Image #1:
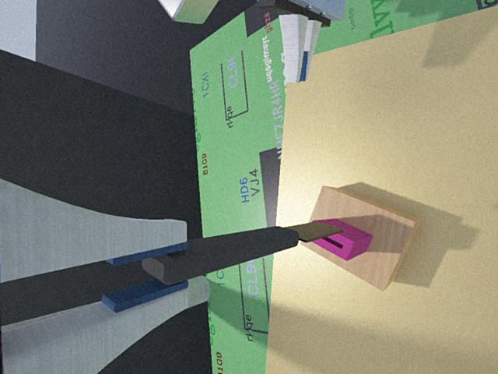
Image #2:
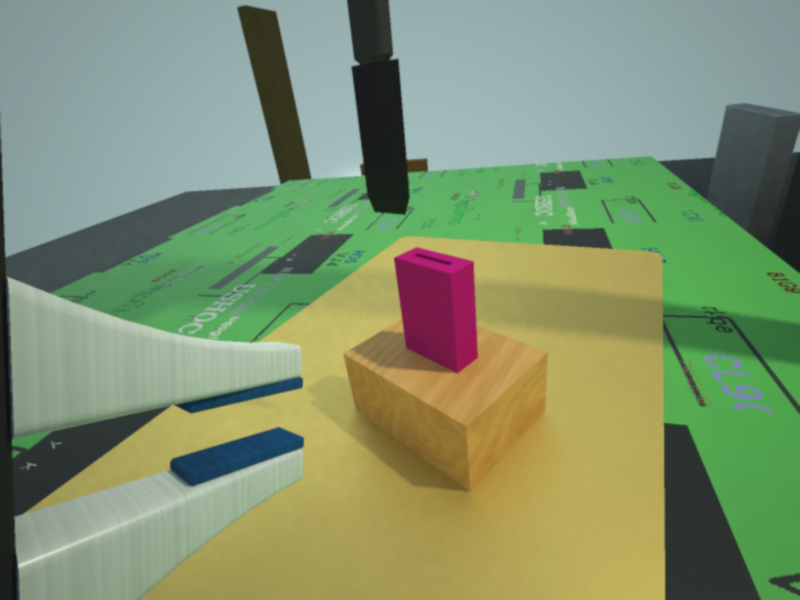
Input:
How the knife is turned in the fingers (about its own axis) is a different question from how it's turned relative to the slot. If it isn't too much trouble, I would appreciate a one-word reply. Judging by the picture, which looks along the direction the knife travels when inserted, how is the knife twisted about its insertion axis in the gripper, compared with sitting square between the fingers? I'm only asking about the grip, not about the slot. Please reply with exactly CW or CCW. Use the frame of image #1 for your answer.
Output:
CW
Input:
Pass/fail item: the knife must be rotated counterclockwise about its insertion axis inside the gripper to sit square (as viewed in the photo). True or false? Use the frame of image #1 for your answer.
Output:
True
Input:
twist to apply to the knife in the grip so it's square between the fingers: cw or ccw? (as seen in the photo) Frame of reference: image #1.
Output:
ccw
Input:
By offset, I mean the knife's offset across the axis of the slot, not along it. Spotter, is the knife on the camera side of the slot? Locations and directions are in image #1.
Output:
Yes
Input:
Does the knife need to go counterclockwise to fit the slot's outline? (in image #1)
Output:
No
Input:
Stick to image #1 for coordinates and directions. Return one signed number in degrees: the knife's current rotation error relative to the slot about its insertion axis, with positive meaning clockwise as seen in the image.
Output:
-12
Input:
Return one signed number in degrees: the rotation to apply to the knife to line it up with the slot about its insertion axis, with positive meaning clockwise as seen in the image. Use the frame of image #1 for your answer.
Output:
12
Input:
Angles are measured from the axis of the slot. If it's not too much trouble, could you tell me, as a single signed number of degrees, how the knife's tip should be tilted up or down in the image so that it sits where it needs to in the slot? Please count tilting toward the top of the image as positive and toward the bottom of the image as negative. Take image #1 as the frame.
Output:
-2°
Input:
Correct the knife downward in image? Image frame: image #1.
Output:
Yes
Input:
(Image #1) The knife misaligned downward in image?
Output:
No
